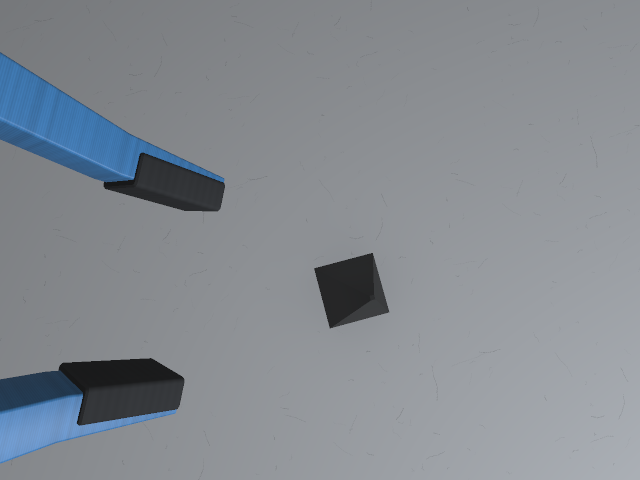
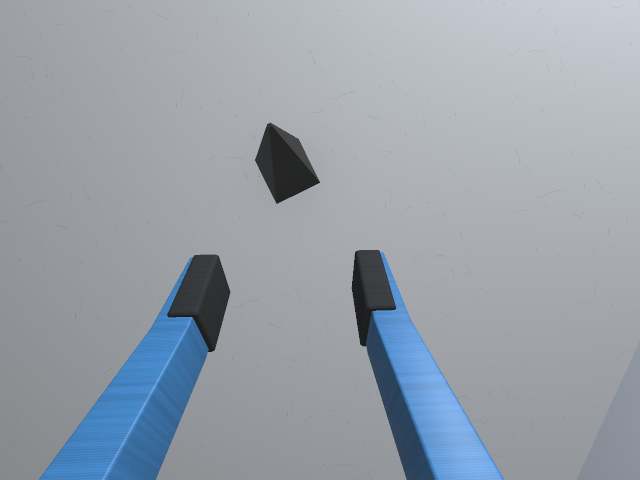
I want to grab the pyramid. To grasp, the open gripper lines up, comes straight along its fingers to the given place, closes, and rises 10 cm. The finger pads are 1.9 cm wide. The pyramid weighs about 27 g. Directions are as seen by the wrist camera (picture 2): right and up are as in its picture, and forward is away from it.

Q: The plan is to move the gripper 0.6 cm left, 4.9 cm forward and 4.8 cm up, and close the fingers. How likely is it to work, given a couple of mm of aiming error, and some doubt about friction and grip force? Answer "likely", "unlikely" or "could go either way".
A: could go either way
